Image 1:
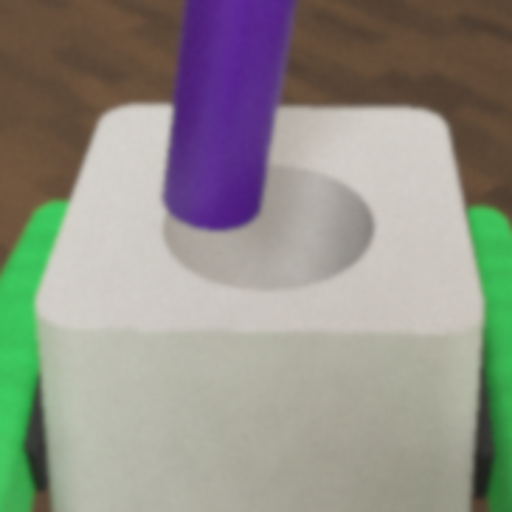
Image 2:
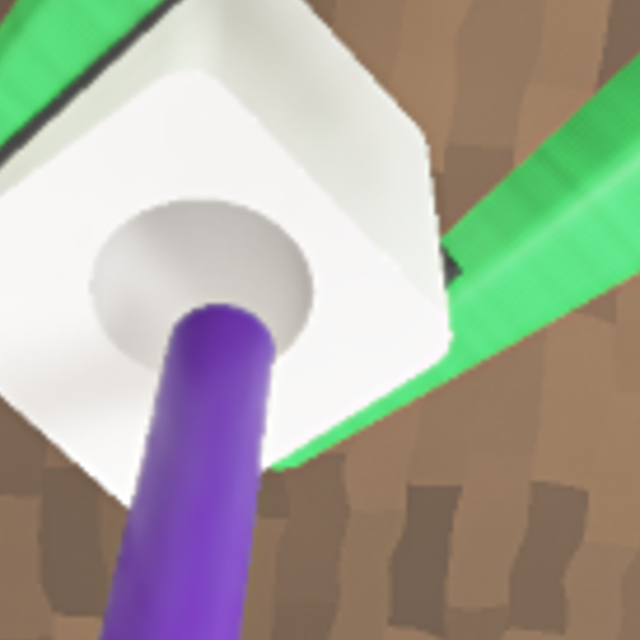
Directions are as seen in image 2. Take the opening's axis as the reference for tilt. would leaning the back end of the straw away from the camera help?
yes
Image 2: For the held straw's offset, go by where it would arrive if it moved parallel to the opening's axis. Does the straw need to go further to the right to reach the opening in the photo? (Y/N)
N
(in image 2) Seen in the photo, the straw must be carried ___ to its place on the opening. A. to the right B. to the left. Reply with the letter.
B
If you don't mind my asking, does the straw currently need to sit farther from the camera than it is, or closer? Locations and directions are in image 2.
closer
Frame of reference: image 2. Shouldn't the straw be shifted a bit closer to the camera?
Yes
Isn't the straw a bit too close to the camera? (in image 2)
No
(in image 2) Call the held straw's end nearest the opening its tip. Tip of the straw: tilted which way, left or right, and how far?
4° to the right
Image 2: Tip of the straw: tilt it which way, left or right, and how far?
4° to the left
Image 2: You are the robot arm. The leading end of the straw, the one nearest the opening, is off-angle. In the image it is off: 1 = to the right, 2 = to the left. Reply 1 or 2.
1
